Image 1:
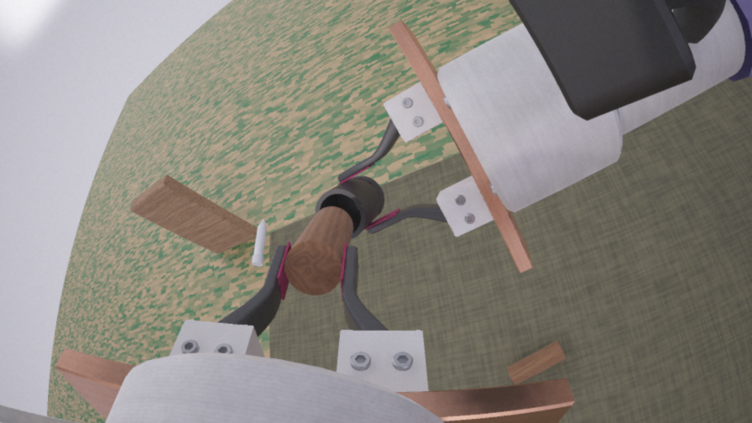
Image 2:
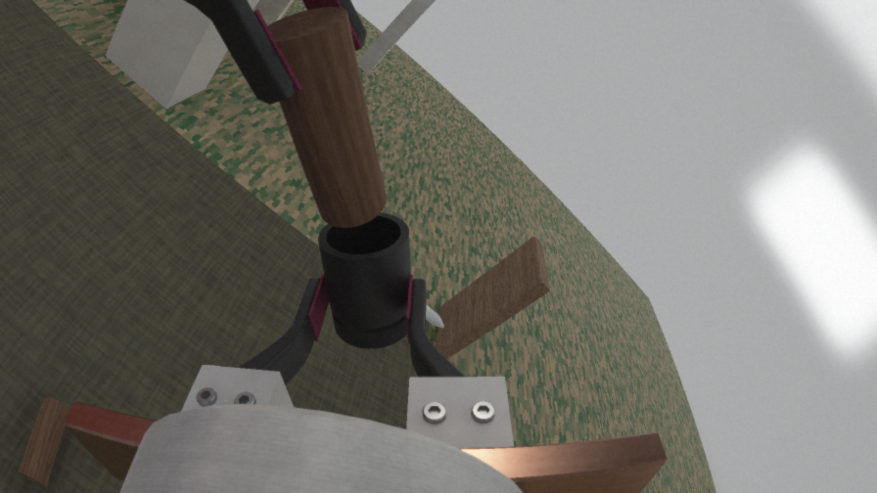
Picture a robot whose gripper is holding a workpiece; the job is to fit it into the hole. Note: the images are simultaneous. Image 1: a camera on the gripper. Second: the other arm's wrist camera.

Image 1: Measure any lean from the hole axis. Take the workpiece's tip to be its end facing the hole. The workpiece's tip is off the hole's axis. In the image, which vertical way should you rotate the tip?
Up

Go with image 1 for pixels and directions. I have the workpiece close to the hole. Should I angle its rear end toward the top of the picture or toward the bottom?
Bottom

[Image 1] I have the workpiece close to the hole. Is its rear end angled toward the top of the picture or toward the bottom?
Top

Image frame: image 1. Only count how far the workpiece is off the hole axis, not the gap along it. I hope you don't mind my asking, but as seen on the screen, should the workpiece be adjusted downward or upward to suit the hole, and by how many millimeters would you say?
Upward, 2.3 mm

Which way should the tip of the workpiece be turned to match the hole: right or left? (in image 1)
Right

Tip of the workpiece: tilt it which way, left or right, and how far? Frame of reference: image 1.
16° to the right
